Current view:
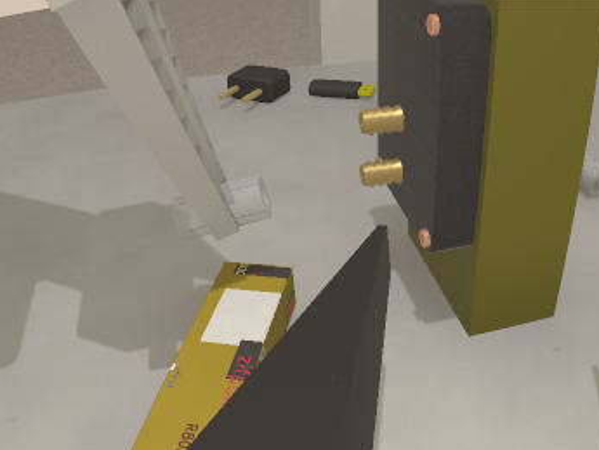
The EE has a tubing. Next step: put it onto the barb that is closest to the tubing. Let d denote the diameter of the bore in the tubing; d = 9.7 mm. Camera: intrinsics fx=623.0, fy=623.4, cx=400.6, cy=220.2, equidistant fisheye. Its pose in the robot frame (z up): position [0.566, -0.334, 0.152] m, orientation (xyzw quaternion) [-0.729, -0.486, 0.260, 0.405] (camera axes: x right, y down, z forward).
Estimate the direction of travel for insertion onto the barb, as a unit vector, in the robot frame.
[0.09, 1.00, 0.00]
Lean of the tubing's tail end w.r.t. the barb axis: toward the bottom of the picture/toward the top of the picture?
down
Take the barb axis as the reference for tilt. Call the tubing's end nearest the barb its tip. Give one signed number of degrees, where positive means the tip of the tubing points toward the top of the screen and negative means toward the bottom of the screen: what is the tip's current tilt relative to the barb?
6
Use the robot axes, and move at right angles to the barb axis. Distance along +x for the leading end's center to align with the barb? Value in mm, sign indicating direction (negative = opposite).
-3.7
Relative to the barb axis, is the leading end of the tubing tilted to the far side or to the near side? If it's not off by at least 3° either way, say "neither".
near side
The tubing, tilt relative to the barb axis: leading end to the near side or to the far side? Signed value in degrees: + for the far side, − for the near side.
-14
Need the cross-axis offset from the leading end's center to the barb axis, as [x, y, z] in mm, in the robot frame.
[-3.7, 0.3, 0.6]
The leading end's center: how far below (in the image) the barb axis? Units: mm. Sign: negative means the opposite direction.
+2.3
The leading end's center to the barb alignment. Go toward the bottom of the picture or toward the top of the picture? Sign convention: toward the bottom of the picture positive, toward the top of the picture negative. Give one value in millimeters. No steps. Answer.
-2.3
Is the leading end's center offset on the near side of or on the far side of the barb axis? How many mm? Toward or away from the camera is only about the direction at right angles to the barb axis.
Unclear from this view: somewhere between 10.0 mm to the near side and 2.0 mm to the far side. A closer look or another angle would help.
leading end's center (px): [264, 196]
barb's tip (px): [362, 175]
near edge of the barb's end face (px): [364, 174]
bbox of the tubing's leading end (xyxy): [258, 174, 271, 217]
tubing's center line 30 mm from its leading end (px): [182, 218]
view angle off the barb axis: 78°
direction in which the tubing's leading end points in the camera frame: [0.97, -0.25, 0.02]
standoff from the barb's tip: 34.6 mm
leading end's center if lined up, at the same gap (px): [263, 189]
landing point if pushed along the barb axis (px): [365, 181]
